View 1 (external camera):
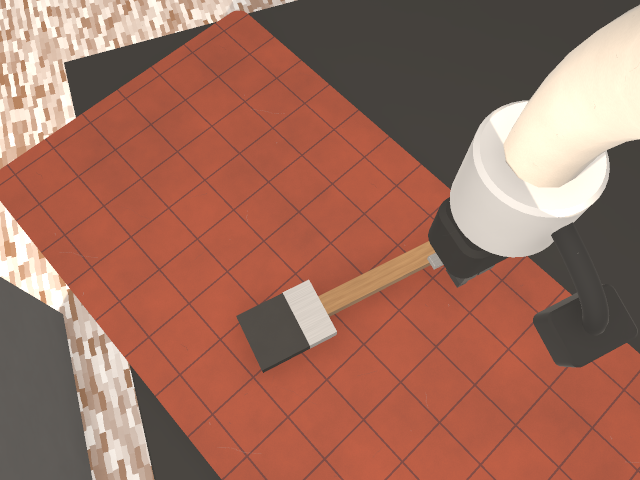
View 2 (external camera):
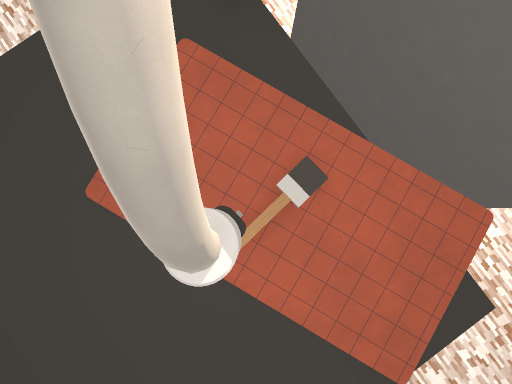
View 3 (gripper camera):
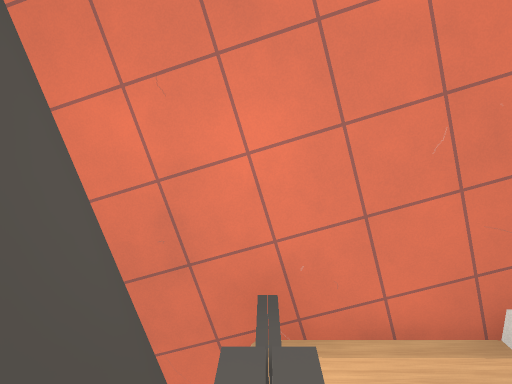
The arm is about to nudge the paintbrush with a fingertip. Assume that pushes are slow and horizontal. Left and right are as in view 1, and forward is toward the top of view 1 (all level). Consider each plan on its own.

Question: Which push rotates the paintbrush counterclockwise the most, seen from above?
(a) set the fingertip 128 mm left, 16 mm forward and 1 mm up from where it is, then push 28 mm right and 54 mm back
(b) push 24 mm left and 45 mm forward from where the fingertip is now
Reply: (b)

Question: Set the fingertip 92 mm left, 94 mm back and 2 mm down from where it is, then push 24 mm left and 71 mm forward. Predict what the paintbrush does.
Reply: It slides along with almost no turn.

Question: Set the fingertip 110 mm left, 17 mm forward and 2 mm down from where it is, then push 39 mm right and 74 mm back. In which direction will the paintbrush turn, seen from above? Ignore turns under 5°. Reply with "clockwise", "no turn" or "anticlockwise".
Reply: clockwise

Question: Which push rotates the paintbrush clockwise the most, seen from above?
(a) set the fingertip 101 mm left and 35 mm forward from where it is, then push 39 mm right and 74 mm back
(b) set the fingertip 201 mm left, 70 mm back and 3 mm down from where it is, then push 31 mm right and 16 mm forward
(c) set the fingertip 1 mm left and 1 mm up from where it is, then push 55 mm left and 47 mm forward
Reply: (a)

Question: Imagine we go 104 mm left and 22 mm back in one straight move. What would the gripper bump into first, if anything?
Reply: The paintbrush

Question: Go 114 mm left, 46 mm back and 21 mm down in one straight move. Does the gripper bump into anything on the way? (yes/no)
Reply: yes
